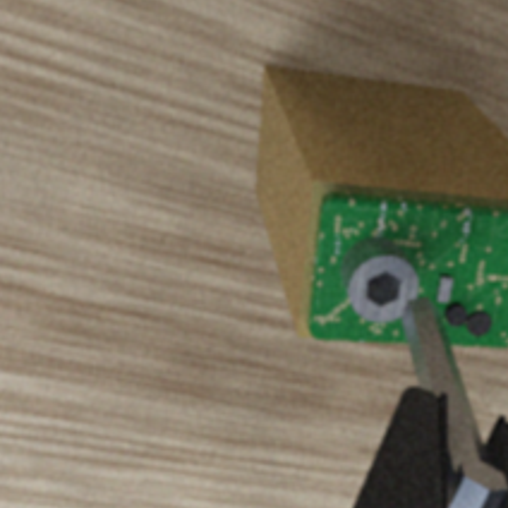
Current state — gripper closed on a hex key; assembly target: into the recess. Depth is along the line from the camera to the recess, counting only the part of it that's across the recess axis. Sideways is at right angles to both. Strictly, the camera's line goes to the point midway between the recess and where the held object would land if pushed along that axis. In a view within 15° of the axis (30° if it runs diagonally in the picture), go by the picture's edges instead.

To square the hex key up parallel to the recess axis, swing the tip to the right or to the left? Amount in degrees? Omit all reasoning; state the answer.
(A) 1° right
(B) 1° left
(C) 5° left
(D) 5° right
C
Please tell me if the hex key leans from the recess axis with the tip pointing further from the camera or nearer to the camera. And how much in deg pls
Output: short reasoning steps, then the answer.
Tip at (420,312)
50 mm back along its center line: (451,419)
If it were straight, that would be at (481,430)
The difference has a component of 22.3 px nearer to the camera
At about 4.23 px/mm, that's 22.3 / 4.23 = 5.3 mm
Its tail end leans asin(5.3 / 50) = 6° that way, so its tip points further from the camera
Answer: further, 6°
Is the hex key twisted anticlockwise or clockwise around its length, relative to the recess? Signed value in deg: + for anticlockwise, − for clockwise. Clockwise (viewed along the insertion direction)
-13
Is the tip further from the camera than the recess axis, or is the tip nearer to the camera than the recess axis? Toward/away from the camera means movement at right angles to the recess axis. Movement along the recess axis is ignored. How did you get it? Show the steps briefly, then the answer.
Tip at (420,312), recess at (384,290)
Gap along the axis ≈ 10.8 mm
Pushed straight in, it lands at (409,292)
Its miss has a component of 13.7 px further from the camera
Scale that way ≈ 3.8 px/mm
Offset = 13.7 / 3.8 = 3.6 mm
Answer: further
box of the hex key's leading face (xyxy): [404, 298, 435, 326]
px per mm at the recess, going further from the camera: 3.8
